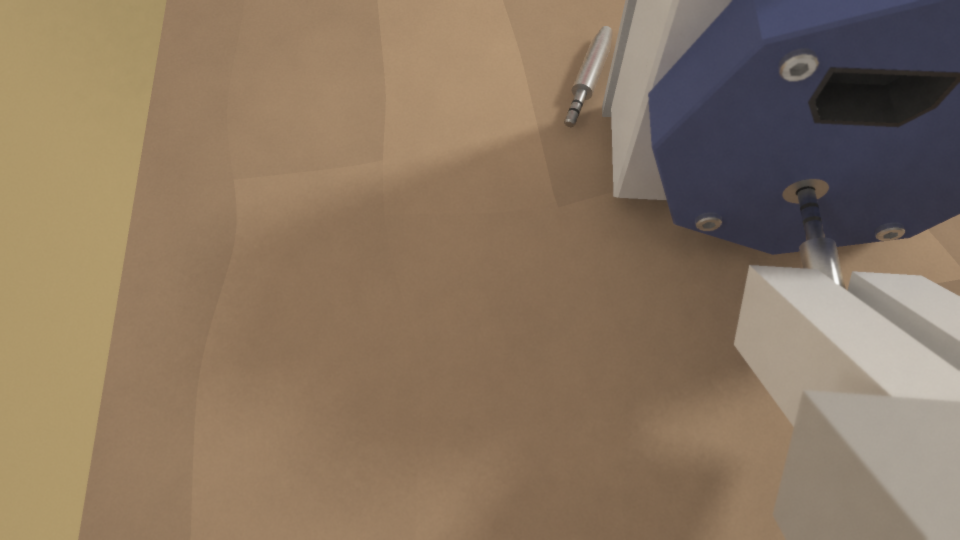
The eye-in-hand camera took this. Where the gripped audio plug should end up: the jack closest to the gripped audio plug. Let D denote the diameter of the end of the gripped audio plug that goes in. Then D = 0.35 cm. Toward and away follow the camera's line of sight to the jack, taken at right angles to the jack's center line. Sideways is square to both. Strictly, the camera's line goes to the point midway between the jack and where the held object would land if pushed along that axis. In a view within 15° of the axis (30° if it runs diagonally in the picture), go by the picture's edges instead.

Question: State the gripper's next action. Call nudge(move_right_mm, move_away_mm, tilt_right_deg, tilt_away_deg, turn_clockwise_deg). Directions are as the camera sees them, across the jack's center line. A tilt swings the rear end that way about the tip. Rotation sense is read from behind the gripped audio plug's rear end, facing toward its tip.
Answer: nudge(-0.1, 0.2, 0, 0, 0)
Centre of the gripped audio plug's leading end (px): [805, 191]
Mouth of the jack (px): [805, 191]
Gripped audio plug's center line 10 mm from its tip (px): [813, 229]
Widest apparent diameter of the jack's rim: 20 px
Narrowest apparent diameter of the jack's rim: 10 px
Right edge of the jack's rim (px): [815, 189]
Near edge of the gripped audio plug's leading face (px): [805, 188]
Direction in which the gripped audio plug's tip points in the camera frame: [0.08, -0.88, 0.47]
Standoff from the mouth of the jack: 0.2 mm
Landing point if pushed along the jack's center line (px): [805, 190]
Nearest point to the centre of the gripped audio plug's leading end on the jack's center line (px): [805, 191]
